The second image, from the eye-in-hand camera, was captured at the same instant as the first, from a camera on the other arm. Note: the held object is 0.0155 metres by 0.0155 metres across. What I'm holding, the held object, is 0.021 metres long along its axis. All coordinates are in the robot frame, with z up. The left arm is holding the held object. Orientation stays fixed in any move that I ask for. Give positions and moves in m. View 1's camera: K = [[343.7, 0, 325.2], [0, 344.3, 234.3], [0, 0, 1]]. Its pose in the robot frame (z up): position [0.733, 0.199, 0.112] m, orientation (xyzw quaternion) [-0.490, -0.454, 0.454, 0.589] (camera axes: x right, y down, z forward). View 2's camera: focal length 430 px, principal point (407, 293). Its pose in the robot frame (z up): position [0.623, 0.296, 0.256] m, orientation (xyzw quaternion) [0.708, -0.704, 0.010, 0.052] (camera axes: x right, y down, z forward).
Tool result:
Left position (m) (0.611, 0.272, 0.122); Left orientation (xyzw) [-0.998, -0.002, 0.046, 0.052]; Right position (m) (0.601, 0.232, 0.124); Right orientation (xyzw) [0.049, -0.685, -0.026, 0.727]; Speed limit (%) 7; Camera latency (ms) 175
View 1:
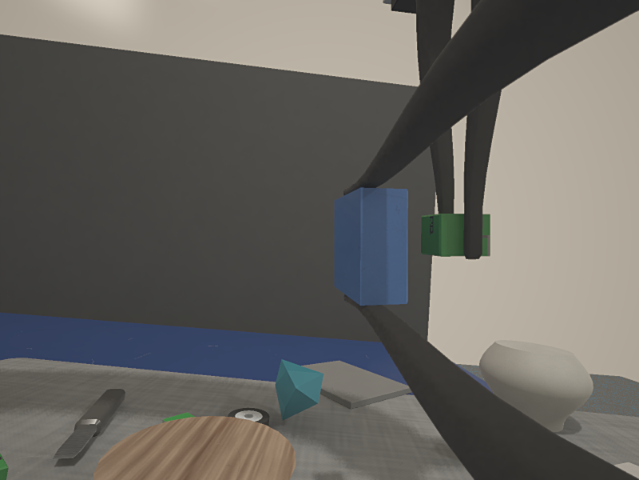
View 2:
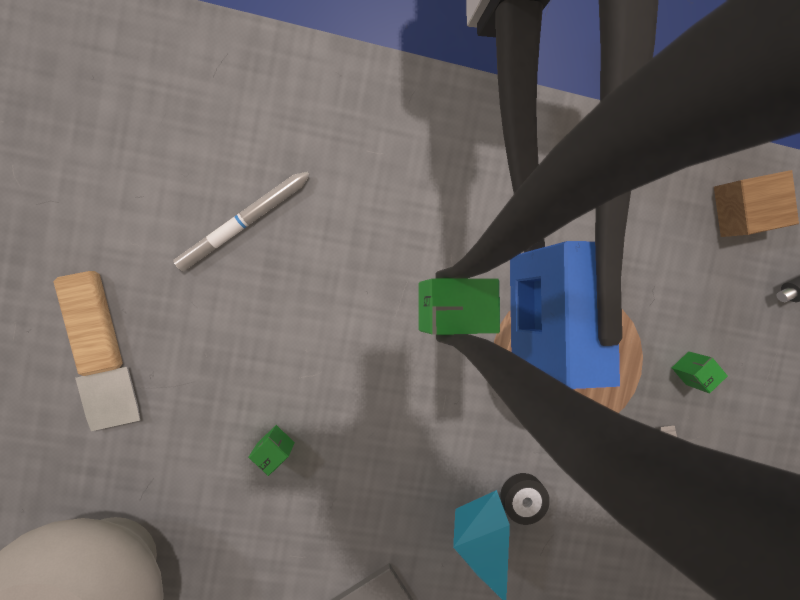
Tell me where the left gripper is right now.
(0.611, 0.272, 0.122)
